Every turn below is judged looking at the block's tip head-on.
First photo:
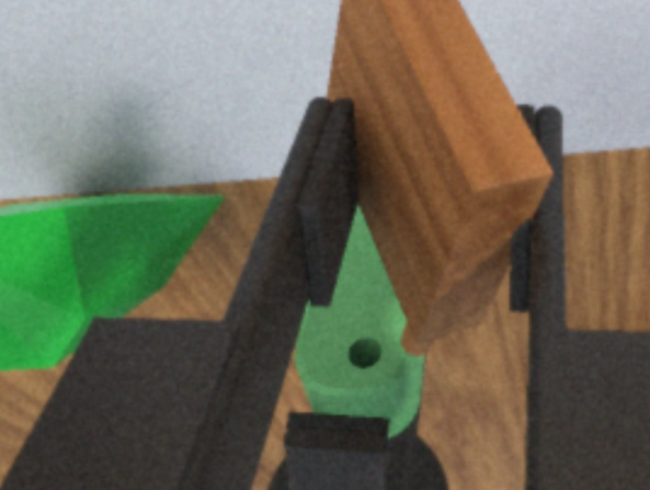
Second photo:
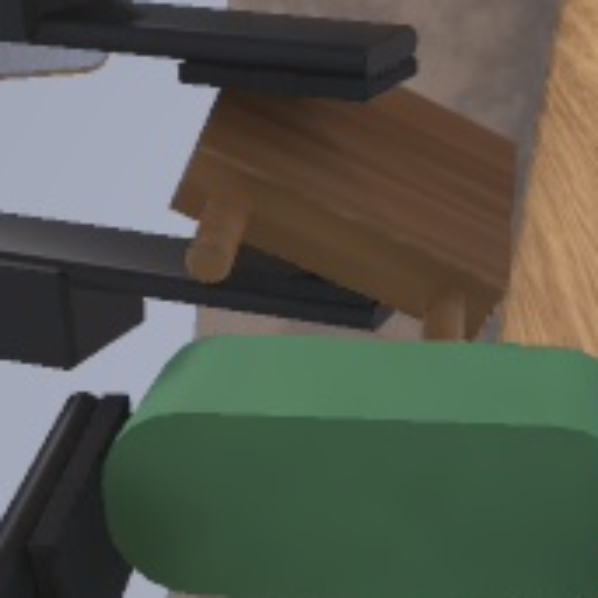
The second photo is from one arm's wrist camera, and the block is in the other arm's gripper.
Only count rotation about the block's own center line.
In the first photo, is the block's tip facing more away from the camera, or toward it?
Away

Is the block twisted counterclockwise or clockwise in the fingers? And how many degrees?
27° clockwise

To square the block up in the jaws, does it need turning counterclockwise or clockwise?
Counterclockwise
